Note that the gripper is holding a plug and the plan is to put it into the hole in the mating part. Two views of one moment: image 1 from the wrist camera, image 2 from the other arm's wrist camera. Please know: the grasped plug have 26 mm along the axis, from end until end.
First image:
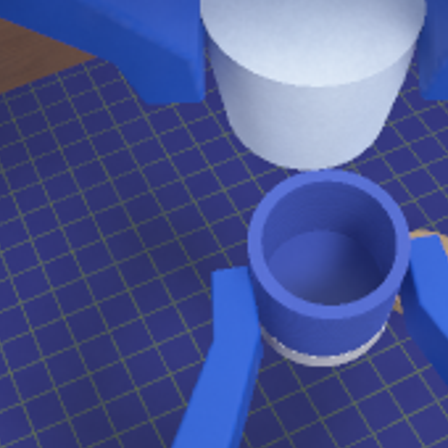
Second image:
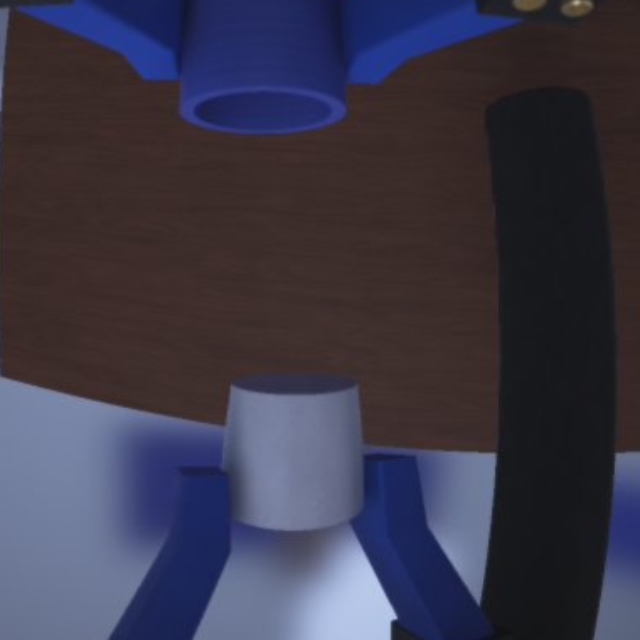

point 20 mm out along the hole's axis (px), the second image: (262, 210)
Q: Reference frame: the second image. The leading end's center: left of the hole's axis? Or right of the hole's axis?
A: right
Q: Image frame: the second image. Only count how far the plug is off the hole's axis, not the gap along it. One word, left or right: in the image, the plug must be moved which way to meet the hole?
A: left
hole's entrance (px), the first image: (329, 241)
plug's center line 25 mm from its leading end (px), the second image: (291, 498)
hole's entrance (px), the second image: (262, 113)
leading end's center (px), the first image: (306, 98)
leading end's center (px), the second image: (294, 382)
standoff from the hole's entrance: 54.5 mm
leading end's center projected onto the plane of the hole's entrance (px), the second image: (294, 114)
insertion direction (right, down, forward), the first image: [0.02, 0.40, 0.92]
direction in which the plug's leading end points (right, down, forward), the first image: [0.02, 0.40, 0.92]
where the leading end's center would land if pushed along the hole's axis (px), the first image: (297, 241)
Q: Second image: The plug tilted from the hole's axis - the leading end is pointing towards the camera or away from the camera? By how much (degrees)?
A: 0 degrees
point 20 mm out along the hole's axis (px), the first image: (335, 198)
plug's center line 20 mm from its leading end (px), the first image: (311, 19)
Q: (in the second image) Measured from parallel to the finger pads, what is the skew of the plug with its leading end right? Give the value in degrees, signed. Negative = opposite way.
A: 0
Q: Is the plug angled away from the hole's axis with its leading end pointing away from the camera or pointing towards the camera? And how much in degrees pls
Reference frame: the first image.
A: 0 degrees
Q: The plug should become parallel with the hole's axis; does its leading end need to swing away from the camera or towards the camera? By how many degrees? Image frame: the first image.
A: 0 degrees
